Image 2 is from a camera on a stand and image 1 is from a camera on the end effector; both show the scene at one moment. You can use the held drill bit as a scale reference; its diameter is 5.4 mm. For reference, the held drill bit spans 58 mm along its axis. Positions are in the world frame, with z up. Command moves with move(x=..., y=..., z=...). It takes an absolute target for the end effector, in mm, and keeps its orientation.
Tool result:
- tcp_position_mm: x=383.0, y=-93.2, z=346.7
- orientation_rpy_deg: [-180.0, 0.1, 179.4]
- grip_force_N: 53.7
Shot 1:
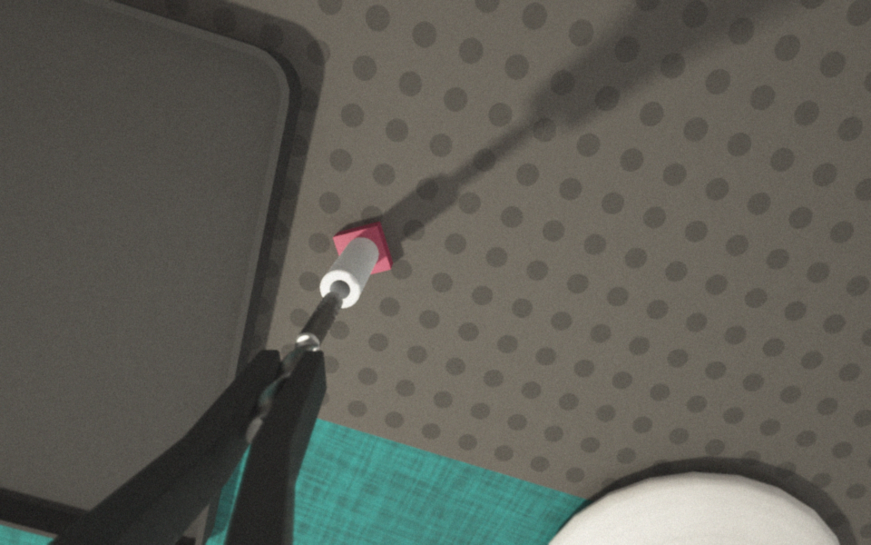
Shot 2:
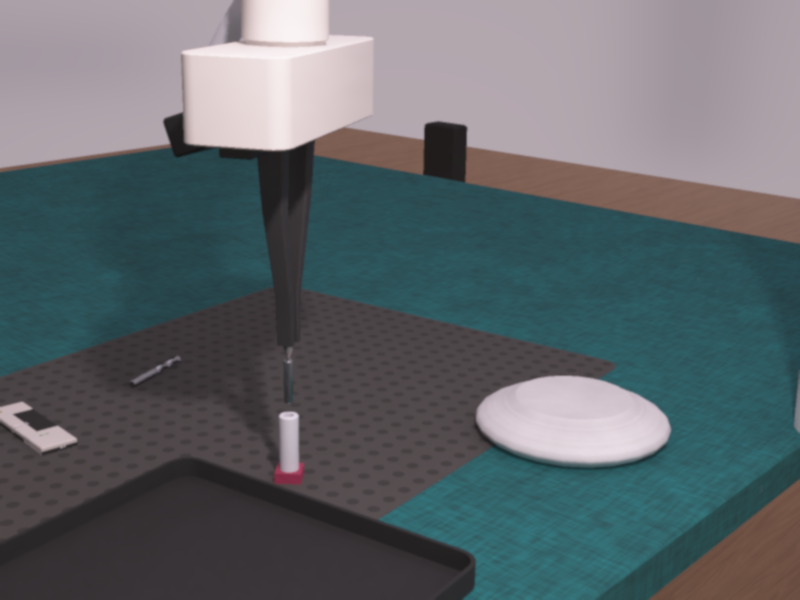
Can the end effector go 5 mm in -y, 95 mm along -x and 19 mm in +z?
move(x=288.0, y=-98.2, z=365.7)
